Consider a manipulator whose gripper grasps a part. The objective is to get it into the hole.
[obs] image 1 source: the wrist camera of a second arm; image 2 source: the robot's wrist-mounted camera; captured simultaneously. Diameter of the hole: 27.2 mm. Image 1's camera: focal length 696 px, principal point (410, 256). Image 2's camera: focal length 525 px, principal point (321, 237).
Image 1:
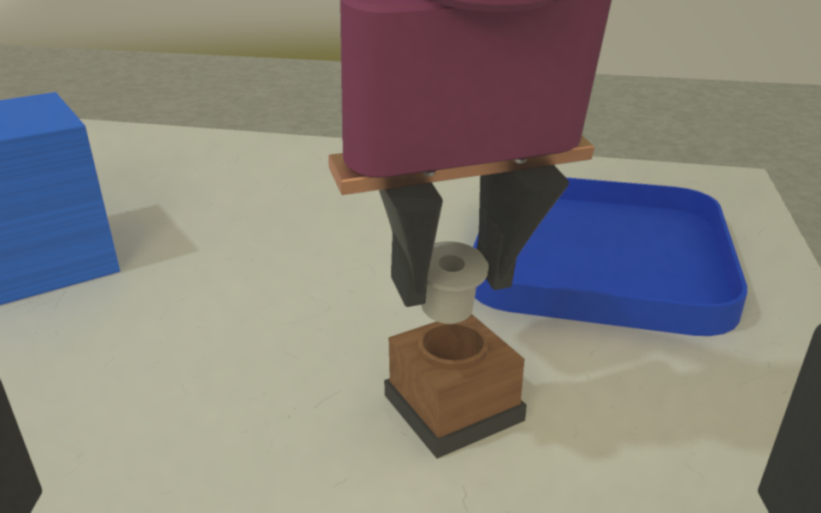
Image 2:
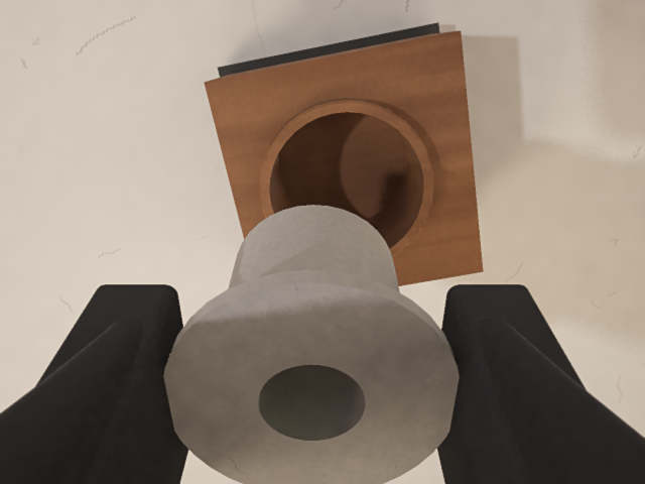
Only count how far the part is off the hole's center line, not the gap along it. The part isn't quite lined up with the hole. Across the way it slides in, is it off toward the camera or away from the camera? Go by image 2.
away
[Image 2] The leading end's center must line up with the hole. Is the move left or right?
Right
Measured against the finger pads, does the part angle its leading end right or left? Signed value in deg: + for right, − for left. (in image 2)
0
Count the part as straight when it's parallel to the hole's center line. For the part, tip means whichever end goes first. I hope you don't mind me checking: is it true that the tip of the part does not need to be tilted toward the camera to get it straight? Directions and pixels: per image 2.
Yes
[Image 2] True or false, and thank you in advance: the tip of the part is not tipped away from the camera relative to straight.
True
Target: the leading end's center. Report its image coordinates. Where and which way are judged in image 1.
(447, 305)
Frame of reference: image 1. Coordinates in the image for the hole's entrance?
(452, 341)
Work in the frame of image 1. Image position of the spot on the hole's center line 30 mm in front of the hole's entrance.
(454, 283)
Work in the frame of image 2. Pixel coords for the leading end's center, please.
(314, 276)
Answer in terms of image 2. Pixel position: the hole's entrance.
(346, 190)
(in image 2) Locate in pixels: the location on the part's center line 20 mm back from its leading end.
(312, 384)
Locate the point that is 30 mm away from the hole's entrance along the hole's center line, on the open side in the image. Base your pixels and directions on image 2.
(358, 254)
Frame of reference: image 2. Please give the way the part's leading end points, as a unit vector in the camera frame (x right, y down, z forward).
[0.00, -0.50, 0.87]
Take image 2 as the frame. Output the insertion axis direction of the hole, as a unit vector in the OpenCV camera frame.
[0.00, -0.34, 0.94]
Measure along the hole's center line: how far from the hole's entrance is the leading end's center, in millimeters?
23.8 mm
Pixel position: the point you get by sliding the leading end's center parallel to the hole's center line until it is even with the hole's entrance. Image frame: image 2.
(315, 222)
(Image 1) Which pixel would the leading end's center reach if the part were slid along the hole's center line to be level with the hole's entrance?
(446, 351)
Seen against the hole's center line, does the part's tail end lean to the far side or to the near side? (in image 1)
Near side
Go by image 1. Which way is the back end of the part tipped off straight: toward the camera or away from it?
The back end is tipped toward the camera.
